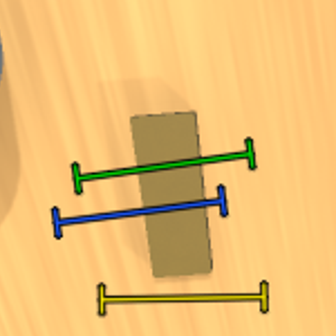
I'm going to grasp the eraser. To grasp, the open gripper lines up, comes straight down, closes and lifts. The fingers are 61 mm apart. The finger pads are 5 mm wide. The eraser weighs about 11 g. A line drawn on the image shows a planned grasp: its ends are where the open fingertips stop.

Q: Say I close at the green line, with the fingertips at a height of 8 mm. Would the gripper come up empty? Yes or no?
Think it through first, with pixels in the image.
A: Open fingertips: (77, 178) and (250, 154)
Way in: clear.
The fingers overlap it by 4 mm from their tips.
Width at the pads: 20 mm
Once gripped, the pads press on it head-on.
Weight: about 11 g
Center of mass: (174, 196), 11 mm horizontally from the middle of where it's gripped
The pads can hold that.
Answer: No
